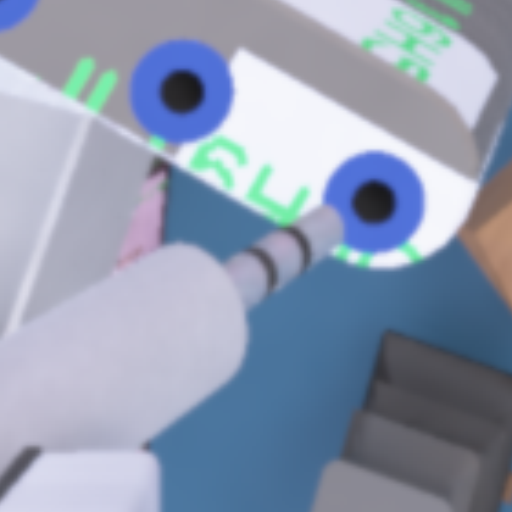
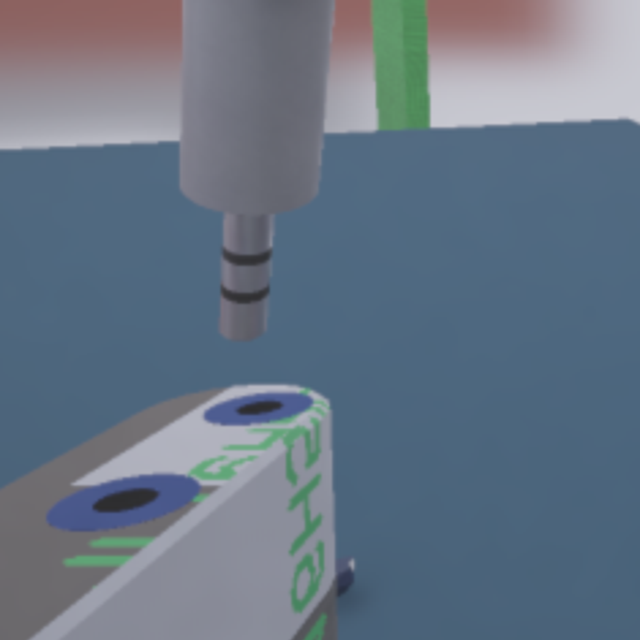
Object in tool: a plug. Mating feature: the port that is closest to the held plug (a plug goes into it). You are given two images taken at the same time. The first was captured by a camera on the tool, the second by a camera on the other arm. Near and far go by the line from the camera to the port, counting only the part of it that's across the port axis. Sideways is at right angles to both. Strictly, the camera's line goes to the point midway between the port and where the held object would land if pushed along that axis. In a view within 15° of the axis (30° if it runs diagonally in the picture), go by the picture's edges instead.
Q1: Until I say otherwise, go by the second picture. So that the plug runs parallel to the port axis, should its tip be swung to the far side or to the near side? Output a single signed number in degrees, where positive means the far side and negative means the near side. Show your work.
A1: If it were straight, the plug would be seen about 77° from end-on
It's seen about 54° from end-on
Its rear end leans 77 - 54 = 23° to the near side, so its tip points to the far side
=> -23
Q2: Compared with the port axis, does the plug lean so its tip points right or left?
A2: left
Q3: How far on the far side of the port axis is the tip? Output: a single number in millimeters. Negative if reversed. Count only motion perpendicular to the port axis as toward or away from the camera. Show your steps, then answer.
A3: The second picture: tip at (243, 333), port at (259, 408)
The first picture: tip at (330, 224), port at (374, 202)
Let g be the gap along the axis, d the offset away from the second picture's camera, and s the offset to the right in the second picture
s ≈ -1.0 mm
In the second picture it looks 6.2 mm out along the axis: 0.96 g + 0.29 d = 6.2
In the first picture it looks -2.0 mm across the axis (right is positive): 0.89 d + 0.46 s = -2.0
Solving: g = 7.0 mm, d = -1.7 mm
=> -1.7
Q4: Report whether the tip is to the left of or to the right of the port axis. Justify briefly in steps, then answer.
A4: Tip at (243, 333), port at (259, 408)
Gap along the axis ≈ 7.0 mm
Pushed straight in, it lands at (246, 416)
Its miss has a component of 13.7 px left
Scale that way ≈ 13.32 px/mm
Offset = 13.7 / 13.32 = 1.0 mm
=> left
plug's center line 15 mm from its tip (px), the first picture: (177, 324)
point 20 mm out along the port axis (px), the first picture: (300, 323)
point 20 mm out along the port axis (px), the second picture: (250, 175)
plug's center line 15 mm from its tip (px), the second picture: (251, 172)
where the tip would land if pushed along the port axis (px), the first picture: (354, 188)
